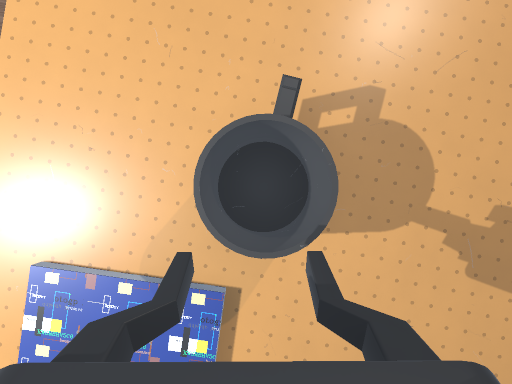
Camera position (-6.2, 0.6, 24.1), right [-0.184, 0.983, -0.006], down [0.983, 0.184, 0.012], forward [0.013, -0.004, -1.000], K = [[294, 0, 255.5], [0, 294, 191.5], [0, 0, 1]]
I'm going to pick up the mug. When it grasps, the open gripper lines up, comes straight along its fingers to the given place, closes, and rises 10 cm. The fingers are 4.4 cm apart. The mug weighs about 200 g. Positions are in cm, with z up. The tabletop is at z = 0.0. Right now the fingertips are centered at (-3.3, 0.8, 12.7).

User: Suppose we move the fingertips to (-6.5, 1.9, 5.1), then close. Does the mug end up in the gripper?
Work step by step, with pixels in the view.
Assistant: Open fingertips: (244, 186) and (312, 186)
Their height above the table: 5.1 cm
Way in: a finger hits the mug at (329, 219).
Answer: No.

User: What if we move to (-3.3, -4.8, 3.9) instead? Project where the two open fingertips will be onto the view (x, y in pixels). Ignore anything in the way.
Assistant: (141, 215) and (205, 214)

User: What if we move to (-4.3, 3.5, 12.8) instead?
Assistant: (265, 251) and (379, 250)

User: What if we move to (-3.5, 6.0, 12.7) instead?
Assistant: (325, 282) and (438, 282)

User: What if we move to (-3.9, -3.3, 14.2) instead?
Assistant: (67, 233) and (197, 232)
